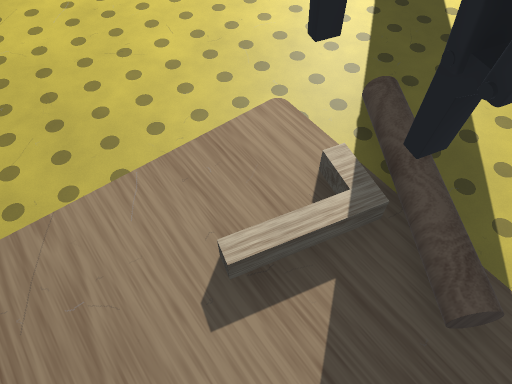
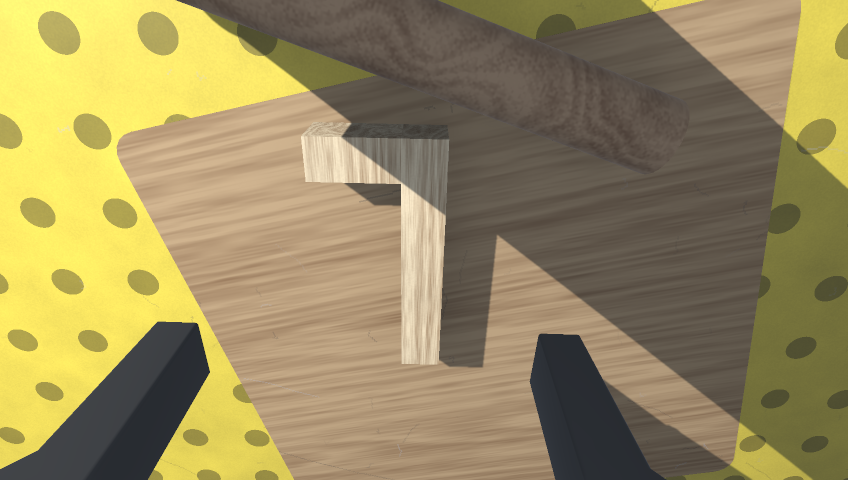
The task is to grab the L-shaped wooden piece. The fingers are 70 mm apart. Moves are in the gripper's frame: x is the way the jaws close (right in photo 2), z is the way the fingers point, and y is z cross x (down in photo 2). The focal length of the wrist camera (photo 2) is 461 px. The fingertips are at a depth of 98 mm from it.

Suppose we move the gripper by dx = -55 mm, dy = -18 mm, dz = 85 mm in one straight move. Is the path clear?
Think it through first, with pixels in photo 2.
Path of the gripper's tip: (369, 354) to (241, 145)
Height above the table: 99 mm to 14 mm
After 97 mm, a finger hits the L-shaped wooden piece at (368, 137).
Answer: No.

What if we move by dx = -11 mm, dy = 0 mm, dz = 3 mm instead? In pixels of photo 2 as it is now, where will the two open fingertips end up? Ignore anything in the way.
(157, 338) and (479, 348)

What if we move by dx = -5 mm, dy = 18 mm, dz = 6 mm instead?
(210, 388) and (498, 397)
